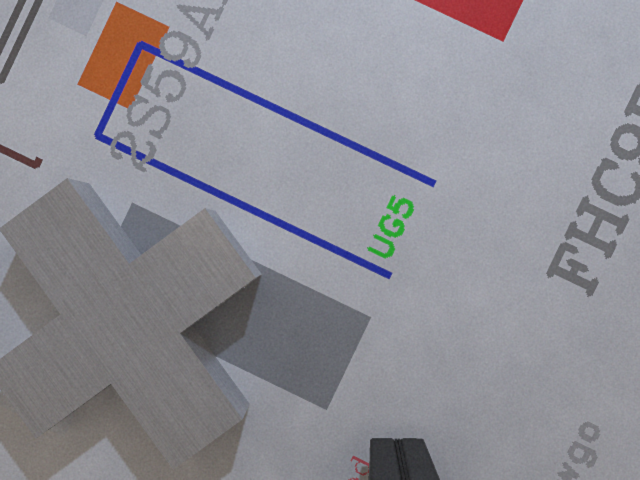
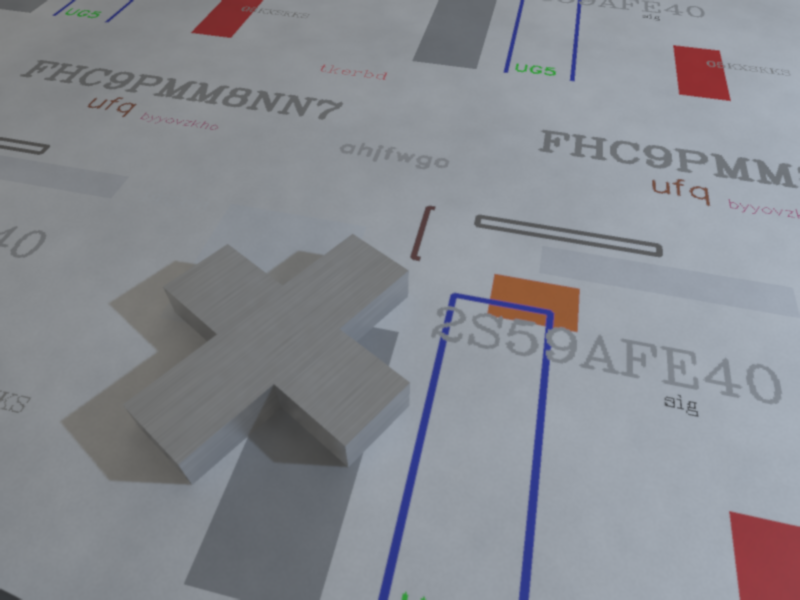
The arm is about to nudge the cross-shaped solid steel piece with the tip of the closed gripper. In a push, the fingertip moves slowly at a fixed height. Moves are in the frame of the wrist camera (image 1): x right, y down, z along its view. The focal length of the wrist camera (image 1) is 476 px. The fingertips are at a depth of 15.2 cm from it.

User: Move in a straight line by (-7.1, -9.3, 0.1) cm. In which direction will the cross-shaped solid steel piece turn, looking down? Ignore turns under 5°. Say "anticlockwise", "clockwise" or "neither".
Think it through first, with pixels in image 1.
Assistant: The push goes from (395, 465) to (174, 175).
In image 1, it goes mostly up.
The center of mass is at (129, 319).
The push's line passes right of the center of mass.
Pushing up, right of the center of mass, turns it counterclockwise.
Answer: anticlockwise

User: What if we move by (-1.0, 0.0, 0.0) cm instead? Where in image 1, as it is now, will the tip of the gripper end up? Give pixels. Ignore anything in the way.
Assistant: (365, 465)
